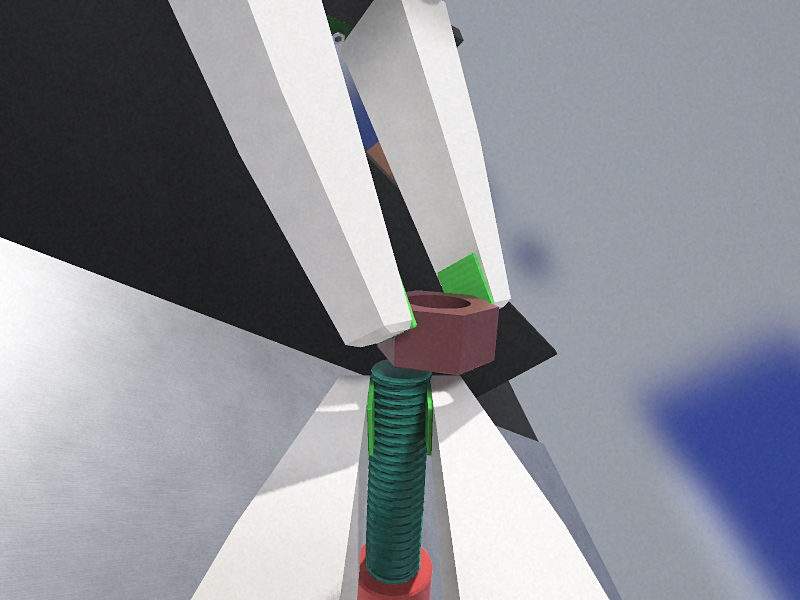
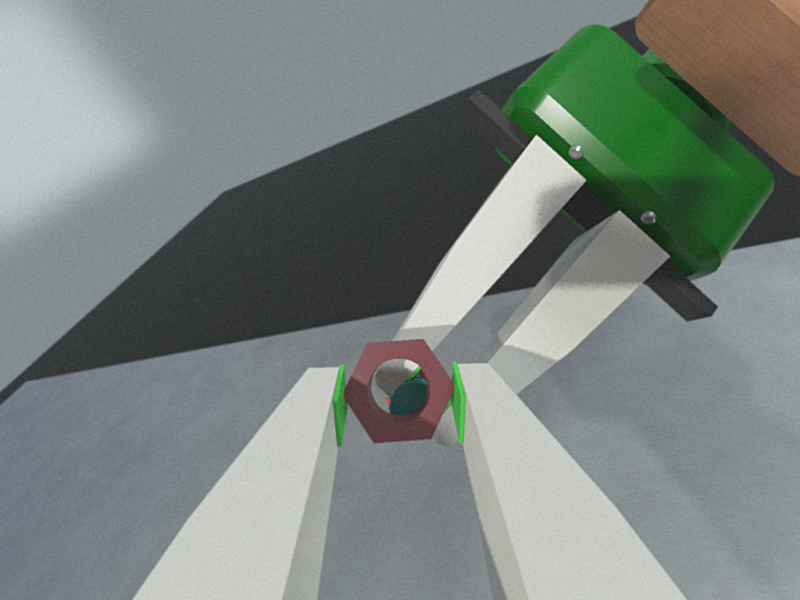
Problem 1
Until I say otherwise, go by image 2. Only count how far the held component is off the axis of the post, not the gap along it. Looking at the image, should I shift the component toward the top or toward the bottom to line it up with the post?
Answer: Shift it toward the bottom of the image.
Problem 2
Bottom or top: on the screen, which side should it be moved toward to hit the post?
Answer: bottom
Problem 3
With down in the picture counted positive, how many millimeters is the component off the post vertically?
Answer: -6.4 mm
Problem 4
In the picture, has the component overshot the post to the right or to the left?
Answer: It has overshot to the left.
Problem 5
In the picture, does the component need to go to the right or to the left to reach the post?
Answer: It needs to go to the right.
